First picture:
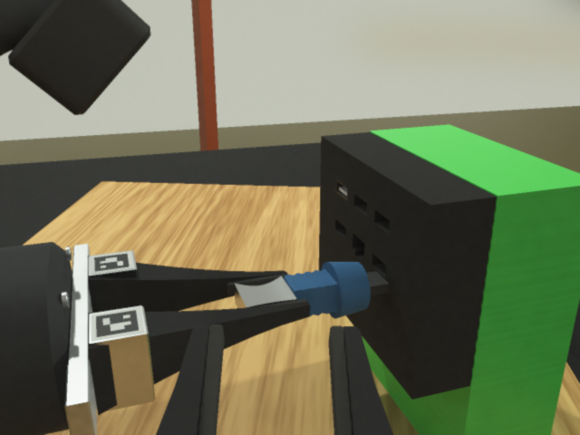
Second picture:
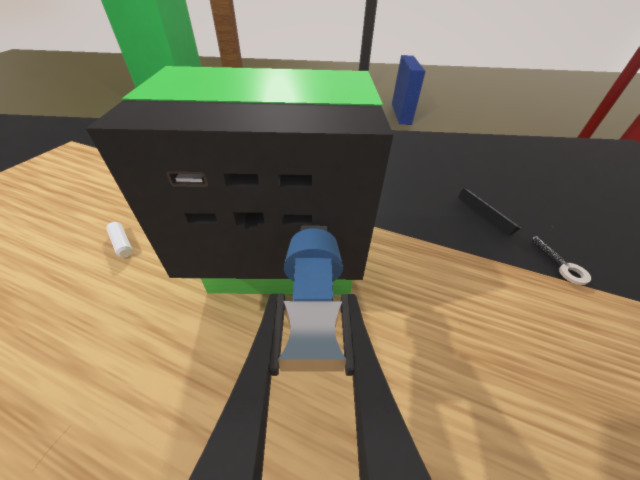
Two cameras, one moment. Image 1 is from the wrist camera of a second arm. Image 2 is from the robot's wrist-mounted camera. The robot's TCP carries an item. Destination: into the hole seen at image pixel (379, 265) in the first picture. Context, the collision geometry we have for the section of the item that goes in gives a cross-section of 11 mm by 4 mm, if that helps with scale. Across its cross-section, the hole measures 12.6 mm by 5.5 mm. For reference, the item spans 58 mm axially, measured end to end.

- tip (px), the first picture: (382, 281)
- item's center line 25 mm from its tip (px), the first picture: (323, 291)
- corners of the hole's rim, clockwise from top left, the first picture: (372, 252), (386, 265), (385, 278), (371, 264)
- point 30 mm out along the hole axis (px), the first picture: (309, 276)
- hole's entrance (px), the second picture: (296, 219)
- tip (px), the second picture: (313, 228)
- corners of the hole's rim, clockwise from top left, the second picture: (281, 214), (311, 214), (311, 224), (282, 224)
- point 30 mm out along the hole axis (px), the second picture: (292, 276)
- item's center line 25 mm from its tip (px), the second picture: (313, 275)
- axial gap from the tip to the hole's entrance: 1.8 mm
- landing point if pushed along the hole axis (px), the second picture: (313, 226)
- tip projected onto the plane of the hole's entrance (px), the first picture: (386, 281)
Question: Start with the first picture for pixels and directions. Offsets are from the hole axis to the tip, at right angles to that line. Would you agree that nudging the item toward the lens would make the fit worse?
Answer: Yes
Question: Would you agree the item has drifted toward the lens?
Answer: Yes
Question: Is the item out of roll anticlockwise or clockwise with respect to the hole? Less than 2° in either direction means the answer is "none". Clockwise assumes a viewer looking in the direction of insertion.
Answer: none
